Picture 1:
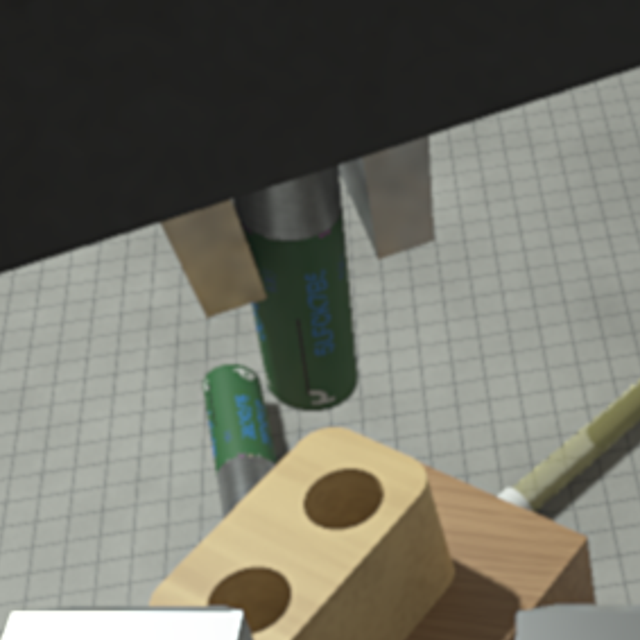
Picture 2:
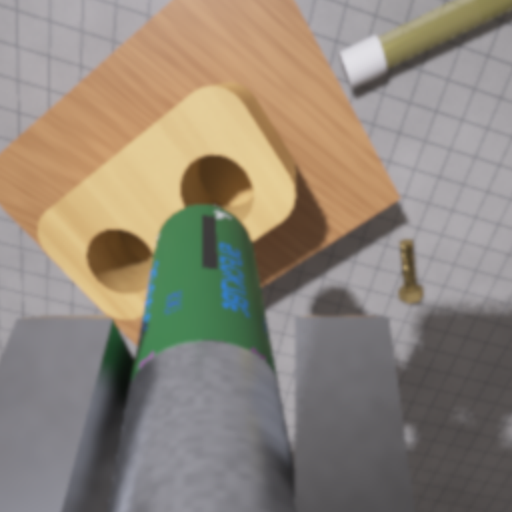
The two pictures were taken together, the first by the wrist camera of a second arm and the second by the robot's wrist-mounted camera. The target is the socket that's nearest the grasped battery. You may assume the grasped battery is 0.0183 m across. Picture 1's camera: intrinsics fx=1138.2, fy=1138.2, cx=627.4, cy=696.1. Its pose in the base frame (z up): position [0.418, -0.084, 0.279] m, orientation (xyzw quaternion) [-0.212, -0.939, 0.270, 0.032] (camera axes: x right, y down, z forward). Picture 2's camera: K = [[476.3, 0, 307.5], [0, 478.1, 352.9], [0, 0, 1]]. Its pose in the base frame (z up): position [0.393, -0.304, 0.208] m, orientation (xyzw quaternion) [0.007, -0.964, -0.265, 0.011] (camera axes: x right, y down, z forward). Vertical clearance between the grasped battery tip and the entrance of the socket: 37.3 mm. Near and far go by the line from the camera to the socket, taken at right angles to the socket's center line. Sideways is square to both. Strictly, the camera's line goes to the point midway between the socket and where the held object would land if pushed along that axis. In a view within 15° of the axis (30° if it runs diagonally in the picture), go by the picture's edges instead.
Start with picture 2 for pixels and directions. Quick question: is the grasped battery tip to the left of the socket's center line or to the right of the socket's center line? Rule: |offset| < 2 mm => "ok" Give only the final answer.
right

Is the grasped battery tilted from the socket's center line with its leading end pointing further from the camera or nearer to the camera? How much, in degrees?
1 deg nearer

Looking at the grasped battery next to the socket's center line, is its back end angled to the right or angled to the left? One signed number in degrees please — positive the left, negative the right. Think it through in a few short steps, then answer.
Leading end at [205, 250]
50 mm back along its center line: [207, 450]
If it were straight, that would be at [123, 410]
The difference has a component of 93.9 px to the right
At about 9.49 px/mm, that's 93.9 / 9.49 = 9.9 mm
Its back end leans asin(9.9 / 50) = 11° that way, so its leading end points to the left
Answer: -11
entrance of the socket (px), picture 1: [343, 498]
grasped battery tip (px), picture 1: [312, 379]
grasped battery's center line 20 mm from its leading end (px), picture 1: [302, 302]
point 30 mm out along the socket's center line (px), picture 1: [305, 402]
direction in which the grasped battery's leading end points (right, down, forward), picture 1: [-0.14, 0.47, 0.87]
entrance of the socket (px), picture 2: [217, 193]
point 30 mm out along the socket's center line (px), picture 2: [195, 226]
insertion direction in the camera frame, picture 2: [-0.02, -0.51, 0.86]
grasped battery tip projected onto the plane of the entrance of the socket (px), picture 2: [229, 203]
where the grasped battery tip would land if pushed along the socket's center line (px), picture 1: [359, 501]

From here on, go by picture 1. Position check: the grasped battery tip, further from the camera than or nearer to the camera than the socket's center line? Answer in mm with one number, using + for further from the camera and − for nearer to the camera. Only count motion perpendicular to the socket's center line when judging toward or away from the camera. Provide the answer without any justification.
-2.4

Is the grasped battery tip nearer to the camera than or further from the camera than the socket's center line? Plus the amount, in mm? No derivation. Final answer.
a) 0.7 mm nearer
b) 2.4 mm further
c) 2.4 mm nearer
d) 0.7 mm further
c
